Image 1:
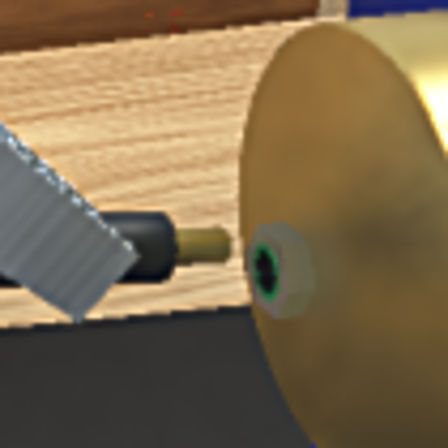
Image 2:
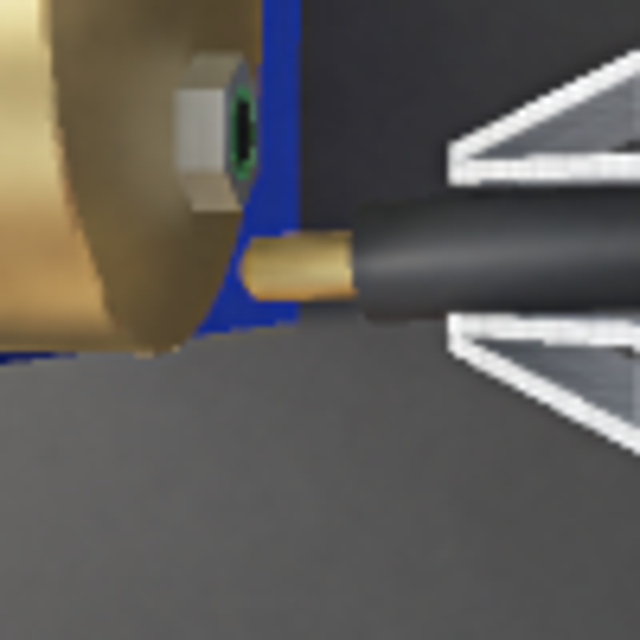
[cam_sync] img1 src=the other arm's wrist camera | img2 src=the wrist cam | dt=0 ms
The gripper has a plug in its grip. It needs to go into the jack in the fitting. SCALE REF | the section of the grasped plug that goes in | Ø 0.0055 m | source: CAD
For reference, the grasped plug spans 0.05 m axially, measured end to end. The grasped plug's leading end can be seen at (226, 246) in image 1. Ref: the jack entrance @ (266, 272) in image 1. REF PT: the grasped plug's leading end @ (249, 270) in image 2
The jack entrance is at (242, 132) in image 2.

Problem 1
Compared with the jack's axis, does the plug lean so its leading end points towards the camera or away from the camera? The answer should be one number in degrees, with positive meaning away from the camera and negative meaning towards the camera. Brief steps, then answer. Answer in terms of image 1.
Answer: Leading end at (226, 246)
10 mm back along its center line: (166, 247)
If it were straight, that would be at (163, 255)
The difference has a component of 3.6 px towards the camera
At about 2.6 px/mm, that's 3.6 / 2.6 = 1.4 mm
Its back end leans asin(1.4 / 10) = 8° that way, so its leading end points away from the camera
=> 8
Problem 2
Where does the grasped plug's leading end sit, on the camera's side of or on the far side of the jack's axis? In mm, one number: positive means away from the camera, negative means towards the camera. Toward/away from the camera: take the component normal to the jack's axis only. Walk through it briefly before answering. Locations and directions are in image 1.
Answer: Image 1: leading end at (226, 246), jack at (266, 272)
Image 2: leading end at (249, 270), jack at (242, 132)
Let g be the gap along the axis, d the offset away from image 1's camera, and s the offset downward in image 1
s ≈ -4.5 mm
In image 1 it looks 5.1 mm out along the axis: 0.9 g + 0.43 d + 0.01 s = 5.1
In image 2 it looks 11.6 mm across the axis (down is positive): 0.91 d - 0.42 s = 11.6
Solving: g = 0.6 mm, d = 10.7 mm
=> 10.7
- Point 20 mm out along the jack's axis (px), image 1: (132, 292)
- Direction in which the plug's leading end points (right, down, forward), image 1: [0.91, 0.03, 0.41]
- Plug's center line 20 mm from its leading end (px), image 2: (475, 255)
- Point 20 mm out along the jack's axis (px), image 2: (477, 132)
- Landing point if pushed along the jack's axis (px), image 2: (244, 270)
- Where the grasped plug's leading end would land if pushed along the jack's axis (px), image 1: (229, 245)
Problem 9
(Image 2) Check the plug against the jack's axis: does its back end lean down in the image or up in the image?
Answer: Up
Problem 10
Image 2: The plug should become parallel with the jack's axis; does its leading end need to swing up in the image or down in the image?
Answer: Up
